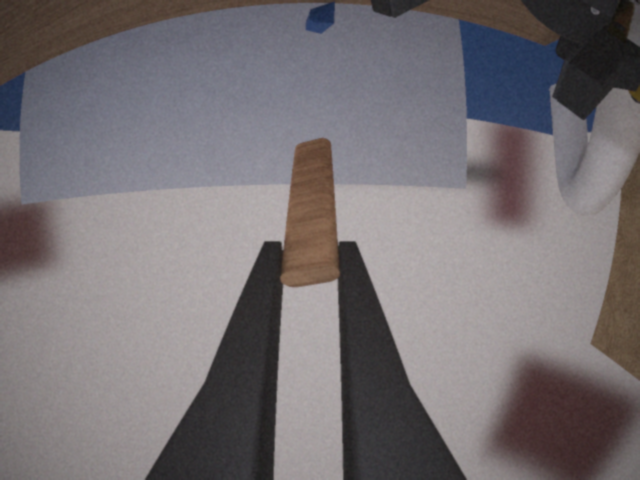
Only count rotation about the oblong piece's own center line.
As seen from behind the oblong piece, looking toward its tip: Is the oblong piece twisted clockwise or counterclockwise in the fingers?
counterclockwise
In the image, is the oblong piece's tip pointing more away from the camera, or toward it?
away
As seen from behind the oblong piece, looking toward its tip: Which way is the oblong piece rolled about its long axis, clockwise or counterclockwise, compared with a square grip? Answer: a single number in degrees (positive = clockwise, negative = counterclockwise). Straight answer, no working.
-16
